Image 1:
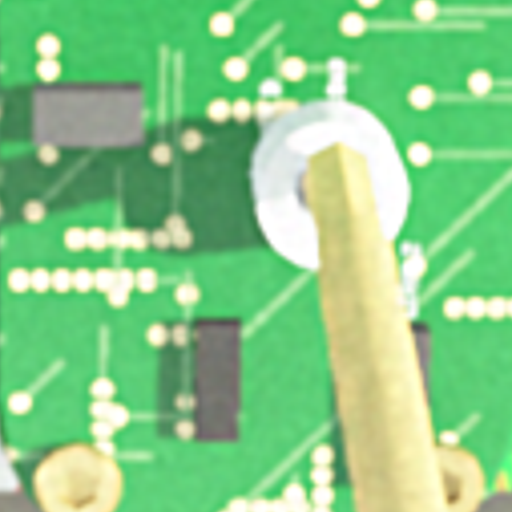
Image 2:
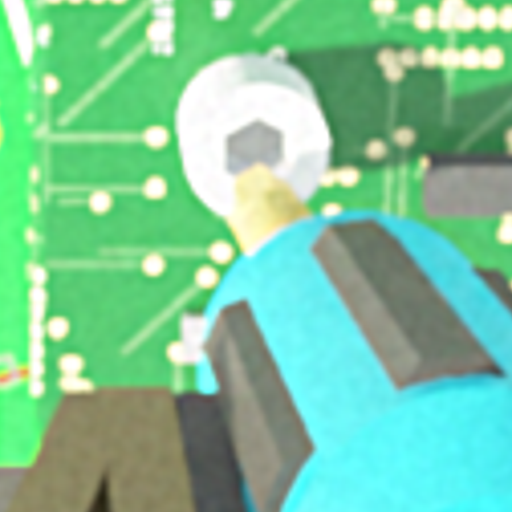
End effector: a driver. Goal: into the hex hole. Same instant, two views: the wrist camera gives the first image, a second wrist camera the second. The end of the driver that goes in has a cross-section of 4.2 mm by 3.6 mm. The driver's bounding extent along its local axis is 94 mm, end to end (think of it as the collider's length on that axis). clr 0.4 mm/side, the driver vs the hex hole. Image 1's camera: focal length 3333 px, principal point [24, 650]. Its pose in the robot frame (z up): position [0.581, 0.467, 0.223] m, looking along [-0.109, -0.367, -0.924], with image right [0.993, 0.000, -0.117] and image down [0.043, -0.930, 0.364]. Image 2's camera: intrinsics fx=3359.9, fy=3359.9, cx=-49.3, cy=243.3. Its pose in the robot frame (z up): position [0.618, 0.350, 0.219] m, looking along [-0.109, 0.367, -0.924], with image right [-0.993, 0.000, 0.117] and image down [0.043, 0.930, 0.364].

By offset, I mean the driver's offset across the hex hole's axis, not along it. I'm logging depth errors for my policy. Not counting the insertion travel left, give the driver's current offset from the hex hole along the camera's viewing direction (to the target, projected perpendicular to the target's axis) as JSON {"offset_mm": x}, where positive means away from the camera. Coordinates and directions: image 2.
{"offset_mm": 2.1}
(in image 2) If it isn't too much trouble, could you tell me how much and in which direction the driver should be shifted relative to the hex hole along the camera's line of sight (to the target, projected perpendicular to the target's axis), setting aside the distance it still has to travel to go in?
2.1 mm toward the camera
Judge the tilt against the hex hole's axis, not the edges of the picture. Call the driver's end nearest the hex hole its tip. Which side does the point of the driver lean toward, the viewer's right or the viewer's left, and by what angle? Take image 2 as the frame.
The viewer's left, 3°
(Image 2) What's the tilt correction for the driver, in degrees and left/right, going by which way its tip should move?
3° right
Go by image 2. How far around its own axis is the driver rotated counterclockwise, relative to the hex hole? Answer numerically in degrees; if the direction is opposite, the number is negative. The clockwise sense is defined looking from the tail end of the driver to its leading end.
0
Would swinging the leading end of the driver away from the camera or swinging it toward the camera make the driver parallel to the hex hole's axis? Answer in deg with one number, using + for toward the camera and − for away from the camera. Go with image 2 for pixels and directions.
12
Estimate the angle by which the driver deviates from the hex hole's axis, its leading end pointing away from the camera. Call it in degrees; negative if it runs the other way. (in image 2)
12
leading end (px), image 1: [336, 168]
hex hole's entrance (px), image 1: [332, 196]
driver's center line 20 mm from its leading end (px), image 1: [367, 334]
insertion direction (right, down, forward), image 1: [0.00, -0.37, 0.93]
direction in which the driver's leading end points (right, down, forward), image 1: [-0.01, -0.56, 0.83]
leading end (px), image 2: [258, 198]
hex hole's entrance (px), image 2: [257, 153]
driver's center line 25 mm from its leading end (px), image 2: [298, 267]
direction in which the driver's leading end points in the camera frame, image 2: [0.01, -0.16, 0.99]
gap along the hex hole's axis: 2.1 mm
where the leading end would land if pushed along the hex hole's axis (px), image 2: [255, 186]
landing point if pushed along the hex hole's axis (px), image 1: [333, 160]
